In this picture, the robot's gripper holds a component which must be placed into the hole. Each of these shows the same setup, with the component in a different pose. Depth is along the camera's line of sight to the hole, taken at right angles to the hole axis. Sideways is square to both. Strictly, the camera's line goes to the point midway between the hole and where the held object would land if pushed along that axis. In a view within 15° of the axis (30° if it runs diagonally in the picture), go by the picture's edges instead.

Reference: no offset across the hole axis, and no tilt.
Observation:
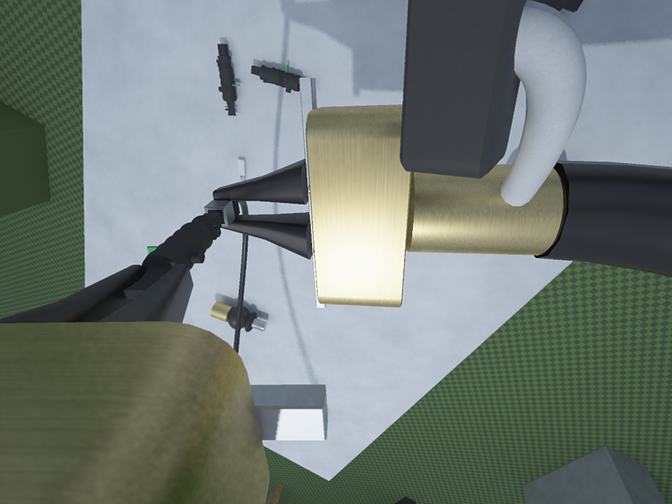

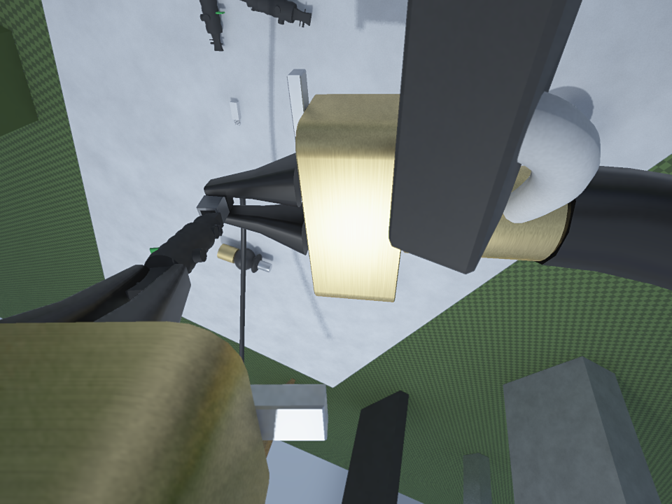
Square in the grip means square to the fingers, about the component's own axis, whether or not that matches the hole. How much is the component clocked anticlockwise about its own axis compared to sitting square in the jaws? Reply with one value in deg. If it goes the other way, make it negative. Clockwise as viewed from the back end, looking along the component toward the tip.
+3

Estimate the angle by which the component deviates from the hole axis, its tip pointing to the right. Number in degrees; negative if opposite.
+8

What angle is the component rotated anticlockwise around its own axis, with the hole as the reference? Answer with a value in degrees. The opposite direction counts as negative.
+3

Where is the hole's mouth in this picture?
[209, 216]

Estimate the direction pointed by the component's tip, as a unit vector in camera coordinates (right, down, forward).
[0.02, -0.45, 0.89]

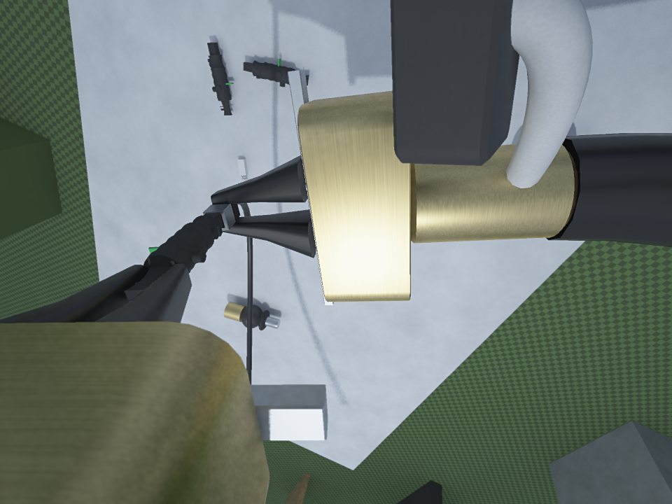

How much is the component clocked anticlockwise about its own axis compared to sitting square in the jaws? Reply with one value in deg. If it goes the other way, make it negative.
+2

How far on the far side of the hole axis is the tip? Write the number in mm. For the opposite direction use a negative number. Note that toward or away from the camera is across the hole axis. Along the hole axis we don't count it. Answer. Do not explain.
-0.8

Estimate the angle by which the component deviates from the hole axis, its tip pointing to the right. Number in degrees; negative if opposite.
+1

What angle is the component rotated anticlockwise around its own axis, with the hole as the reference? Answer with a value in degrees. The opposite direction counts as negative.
-2

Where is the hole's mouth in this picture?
[215, 221]

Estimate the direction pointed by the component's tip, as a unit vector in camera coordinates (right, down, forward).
[0.02, -0.45, 0.89]

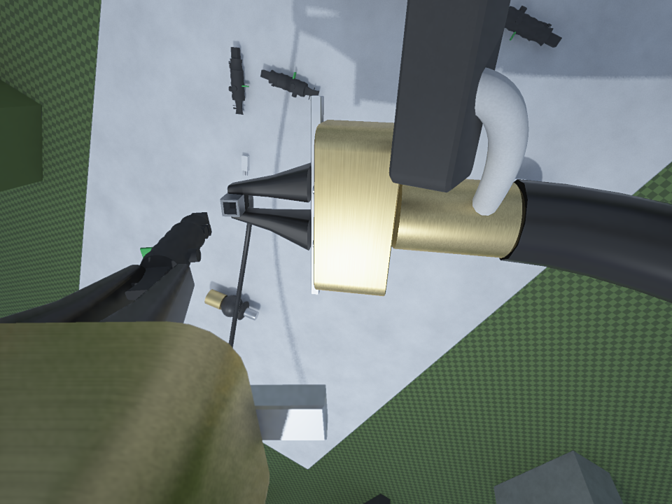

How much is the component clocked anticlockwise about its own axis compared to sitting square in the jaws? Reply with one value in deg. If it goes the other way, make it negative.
0

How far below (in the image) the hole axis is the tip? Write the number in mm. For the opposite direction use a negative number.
-4.7

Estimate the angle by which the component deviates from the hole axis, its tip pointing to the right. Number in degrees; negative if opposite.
-6

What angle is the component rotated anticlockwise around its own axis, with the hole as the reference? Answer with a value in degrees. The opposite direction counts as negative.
+4

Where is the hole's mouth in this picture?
[229, 208]

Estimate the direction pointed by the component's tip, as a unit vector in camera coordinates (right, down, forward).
[-0.08, -0.45, 0.89]

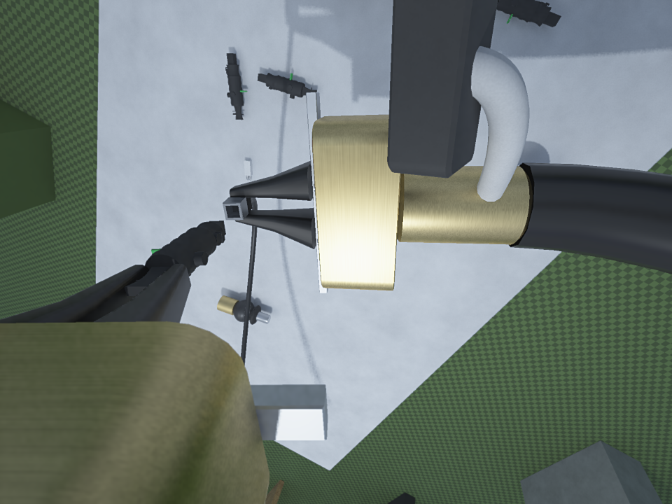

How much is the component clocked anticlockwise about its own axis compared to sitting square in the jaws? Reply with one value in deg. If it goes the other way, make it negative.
0

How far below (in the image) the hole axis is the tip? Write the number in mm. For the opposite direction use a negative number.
-1.8

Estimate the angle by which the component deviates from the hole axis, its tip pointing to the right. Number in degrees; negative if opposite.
+1

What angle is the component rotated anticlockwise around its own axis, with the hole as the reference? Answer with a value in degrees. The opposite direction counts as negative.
0

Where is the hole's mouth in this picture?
[232, 211]

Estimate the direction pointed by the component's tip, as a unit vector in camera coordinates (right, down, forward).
[0.04, -0.38, 0.93]

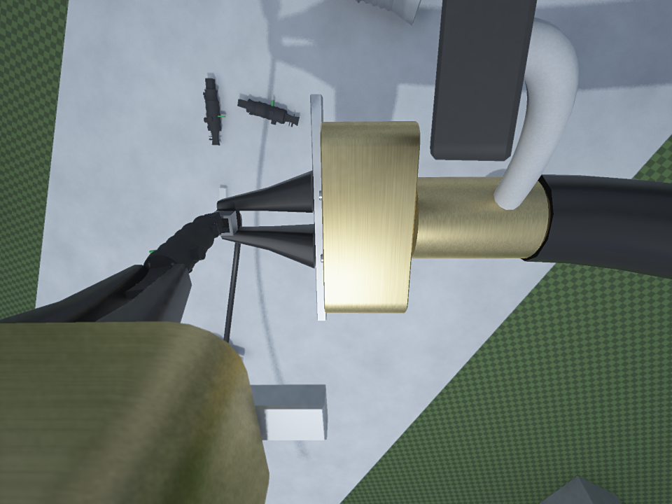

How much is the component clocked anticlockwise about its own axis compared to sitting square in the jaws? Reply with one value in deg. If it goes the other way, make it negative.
+9

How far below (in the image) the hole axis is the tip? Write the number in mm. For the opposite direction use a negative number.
-3.8

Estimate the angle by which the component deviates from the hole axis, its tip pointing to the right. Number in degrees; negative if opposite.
+6

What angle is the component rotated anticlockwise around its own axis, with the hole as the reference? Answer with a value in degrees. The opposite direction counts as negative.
+10

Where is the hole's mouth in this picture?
[221, 225]

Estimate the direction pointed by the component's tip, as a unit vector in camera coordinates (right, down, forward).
[0.02, -0.45, 0.89]

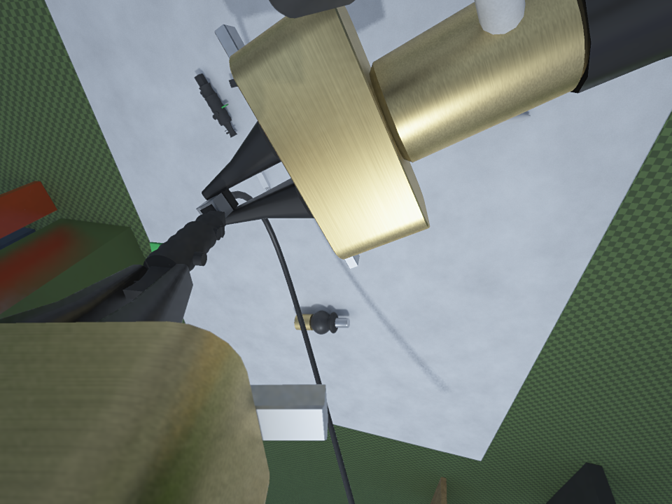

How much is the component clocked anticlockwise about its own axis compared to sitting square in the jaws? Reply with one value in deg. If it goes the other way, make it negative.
-6

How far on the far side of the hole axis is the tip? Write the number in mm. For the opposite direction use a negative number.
-2.2

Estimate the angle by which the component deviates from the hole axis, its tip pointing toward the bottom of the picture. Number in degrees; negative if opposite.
0

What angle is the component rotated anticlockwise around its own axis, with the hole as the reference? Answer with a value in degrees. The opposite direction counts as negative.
-32

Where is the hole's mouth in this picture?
[210, 213]

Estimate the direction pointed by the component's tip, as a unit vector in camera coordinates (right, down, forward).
[0.07, -0.47, 0.88]

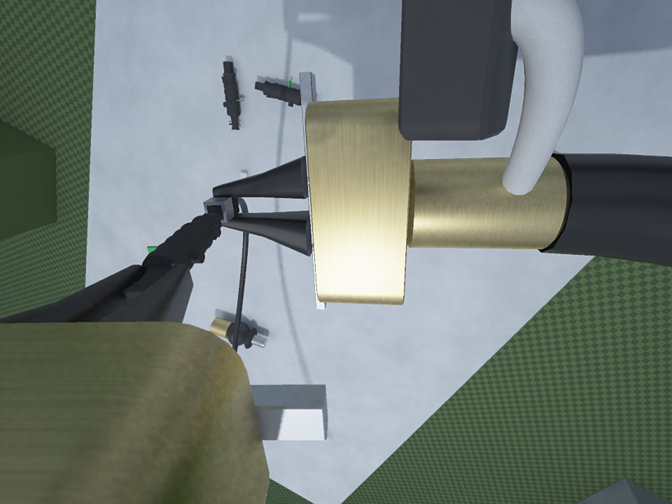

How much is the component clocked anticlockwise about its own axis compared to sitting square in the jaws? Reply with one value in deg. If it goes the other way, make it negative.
0

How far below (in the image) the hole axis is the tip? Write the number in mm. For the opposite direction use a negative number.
+3.0

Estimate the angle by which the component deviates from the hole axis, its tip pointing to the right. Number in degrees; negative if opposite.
0

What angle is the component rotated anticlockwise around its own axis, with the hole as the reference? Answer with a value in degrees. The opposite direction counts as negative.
0

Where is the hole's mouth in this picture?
[215, 212]

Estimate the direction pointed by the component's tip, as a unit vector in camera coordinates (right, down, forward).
[0.02, -0.45, 0.89]
